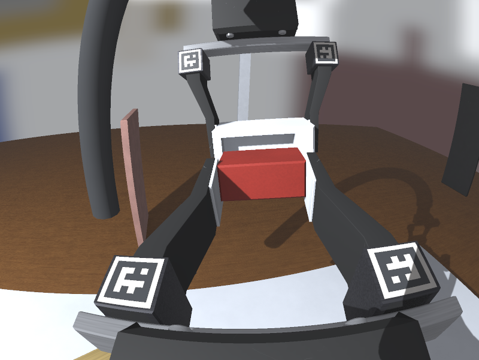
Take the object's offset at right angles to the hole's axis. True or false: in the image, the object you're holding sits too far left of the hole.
False
